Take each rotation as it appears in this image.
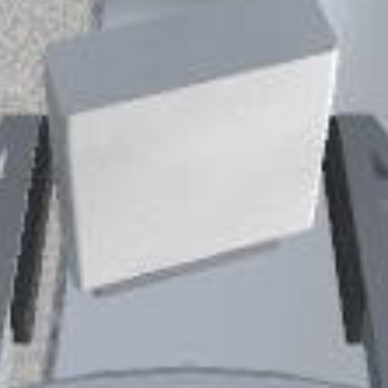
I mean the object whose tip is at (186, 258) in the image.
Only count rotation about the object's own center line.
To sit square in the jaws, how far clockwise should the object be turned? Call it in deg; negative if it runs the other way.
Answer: 17
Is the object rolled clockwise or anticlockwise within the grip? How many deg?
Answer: Anticlockwise, 17°
